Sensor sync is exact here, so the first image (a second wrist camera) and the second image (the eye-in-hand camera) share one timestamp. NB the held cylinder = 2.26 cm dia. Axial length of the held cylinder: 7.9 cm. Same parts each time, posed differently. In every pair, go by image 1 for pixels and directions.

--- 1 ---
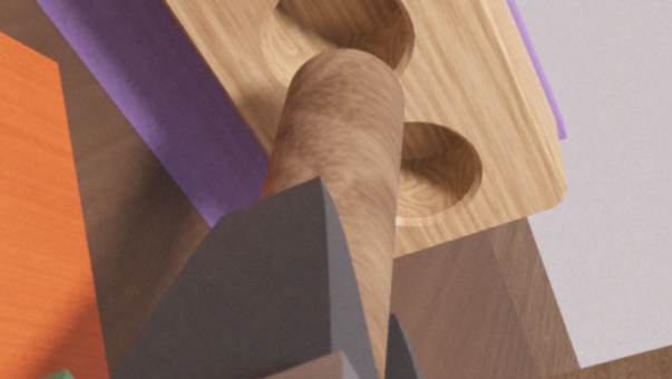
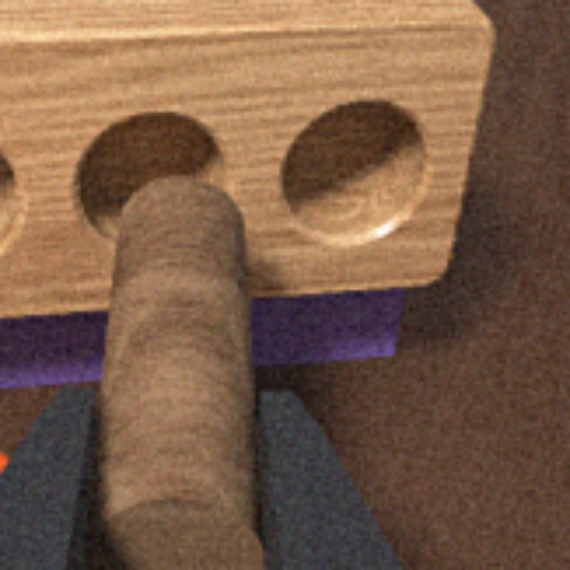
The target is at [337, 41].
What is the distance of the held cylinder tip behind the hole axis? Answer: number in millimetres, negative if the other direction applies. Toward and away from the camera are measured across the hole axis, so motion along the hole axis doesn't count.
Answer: 1.3
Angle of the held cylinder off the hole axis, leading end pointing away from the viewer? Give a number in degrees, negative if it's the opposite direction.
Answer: 9
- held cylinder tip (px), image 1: [345, 103]
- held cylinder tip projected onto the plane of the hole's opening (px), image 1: [347, 46]
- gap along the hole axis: 18.7 mm

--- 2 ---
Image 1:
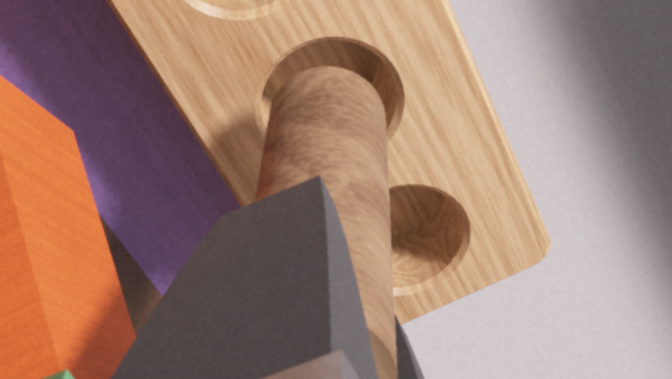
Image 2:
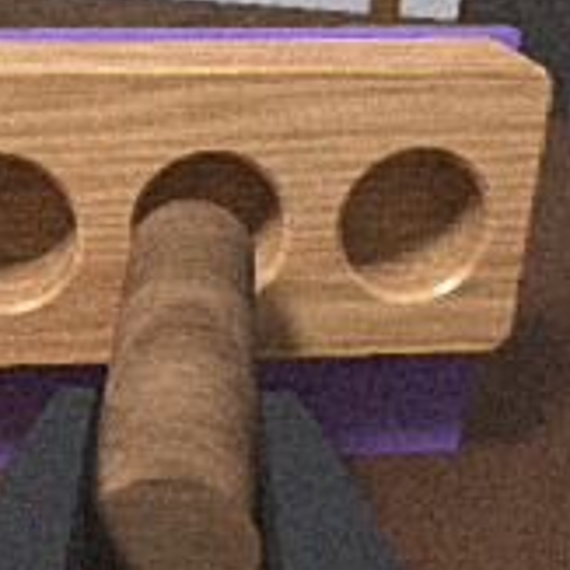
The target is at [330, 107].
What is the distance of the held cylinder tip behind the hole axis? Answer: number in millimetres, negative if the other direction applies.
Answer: -4.9
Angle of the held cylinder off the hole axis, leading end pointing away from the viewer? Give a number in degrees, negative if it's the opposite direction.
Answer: 6
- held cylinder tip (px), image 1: [327, 121]
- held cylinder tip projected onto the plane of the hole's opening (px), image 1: [318, 88]
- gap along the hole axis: 13.9 mm

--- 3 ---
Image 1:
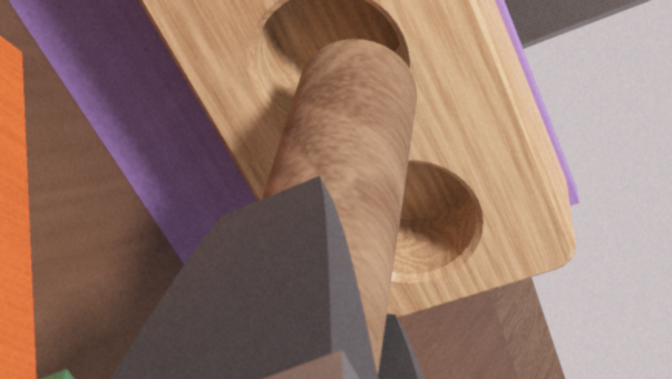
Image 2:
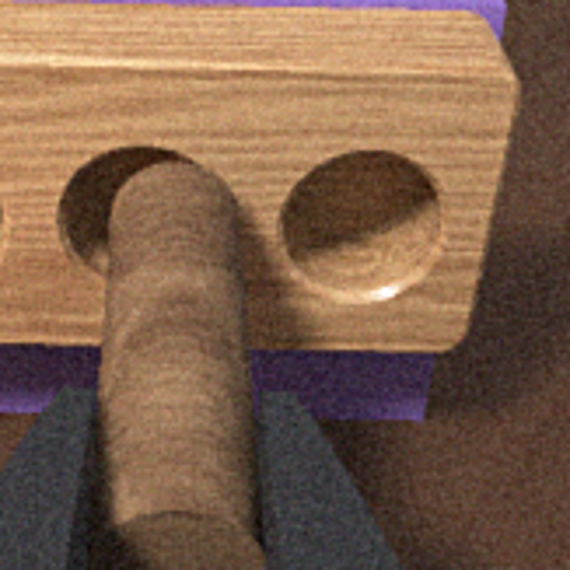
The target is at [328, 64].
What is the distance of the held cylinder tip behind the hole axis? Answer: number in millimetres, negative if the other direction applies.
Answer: 2.6
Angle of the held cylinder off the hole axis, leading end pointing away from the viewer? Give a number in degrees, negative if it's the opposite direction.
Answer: -3
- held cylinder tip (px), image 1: [357, 94]
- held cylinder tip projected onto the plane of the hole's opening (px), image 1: [359, 83]
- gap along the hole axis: 4.4 mm

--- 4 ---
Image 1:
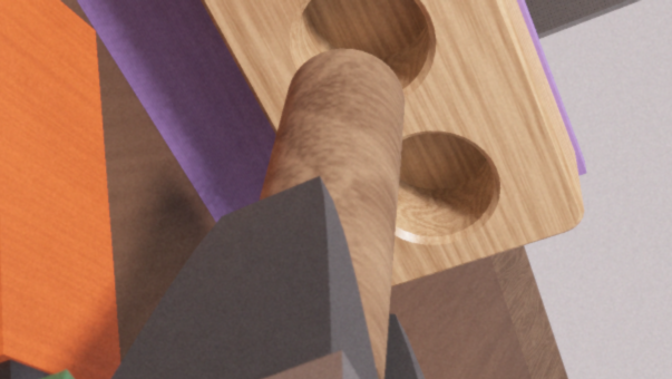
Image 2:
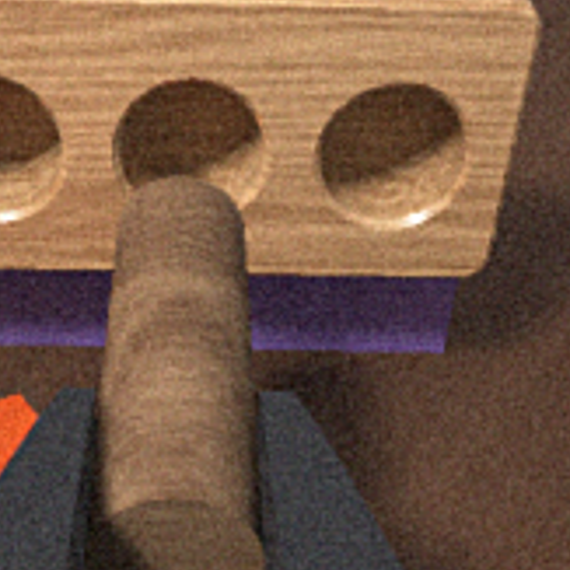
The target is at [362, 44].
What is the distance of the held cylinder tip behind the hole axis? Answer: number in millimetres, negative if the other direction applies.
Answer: -1.1
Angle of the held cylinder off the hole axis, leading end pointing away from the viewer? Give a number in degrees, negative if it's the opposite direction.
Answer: 0
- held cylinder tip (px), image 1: [345, 103]
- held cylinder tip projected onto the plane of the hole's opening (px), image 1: [356, 38]
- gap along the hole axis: 28.9 mm

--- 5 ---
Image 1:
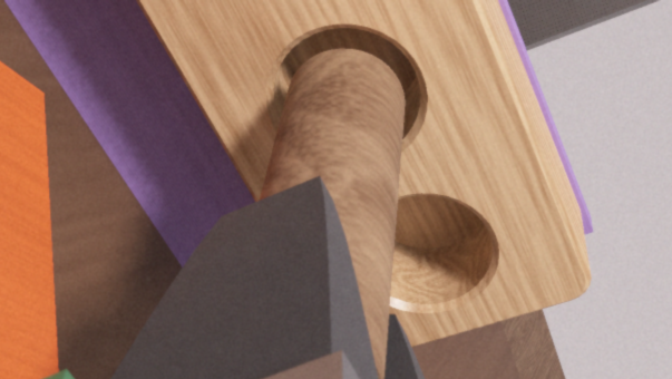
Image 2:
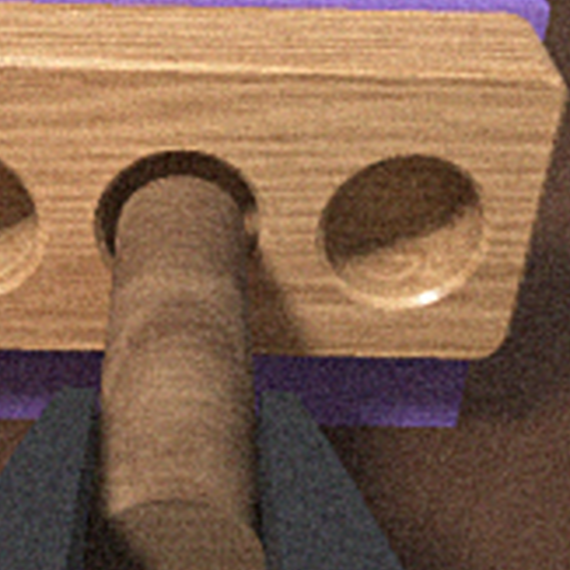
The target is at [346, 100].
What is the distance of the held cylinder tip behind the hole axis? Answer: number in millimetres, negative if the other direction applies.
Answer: 0.0
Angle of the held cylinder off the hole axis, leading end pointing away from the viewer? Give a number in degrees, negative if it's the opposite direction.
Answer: 0
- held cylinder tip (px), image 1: [345, 103]
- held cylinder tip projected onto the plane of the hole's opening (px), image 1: [346, 100]
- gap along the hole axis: 1.2 mm

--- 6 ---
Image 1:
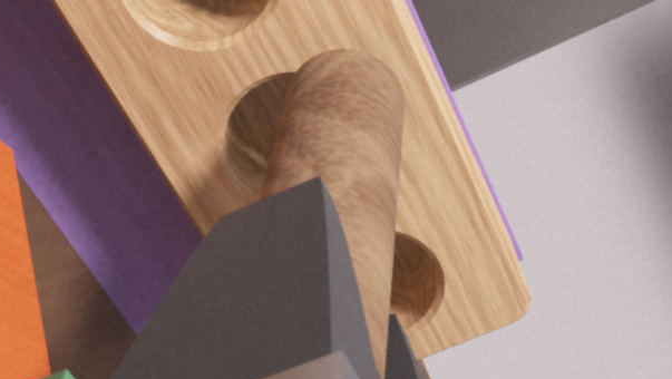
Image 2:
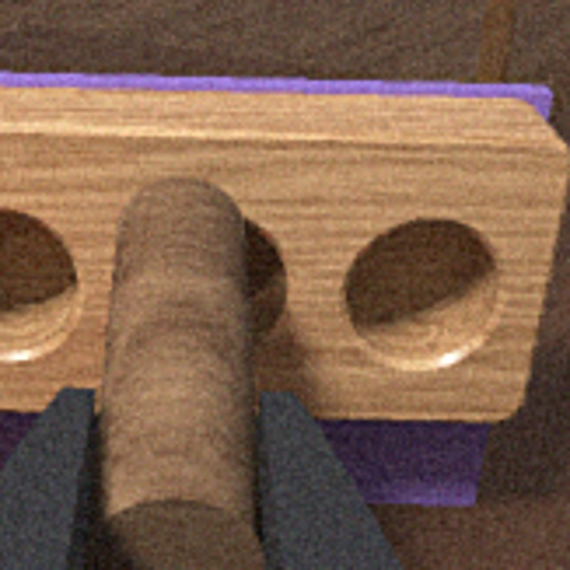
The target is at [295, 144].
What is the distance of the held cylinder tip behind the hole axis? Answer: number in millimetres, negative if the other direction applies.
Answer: -10.6
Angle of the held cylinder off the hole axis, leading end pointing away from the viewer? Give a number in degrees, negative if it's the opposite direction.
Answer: -3
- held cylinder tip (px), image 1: [345, 103]
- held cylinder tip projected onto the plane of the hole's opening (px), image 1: [343, 90]
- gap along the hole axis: 6.0 mm
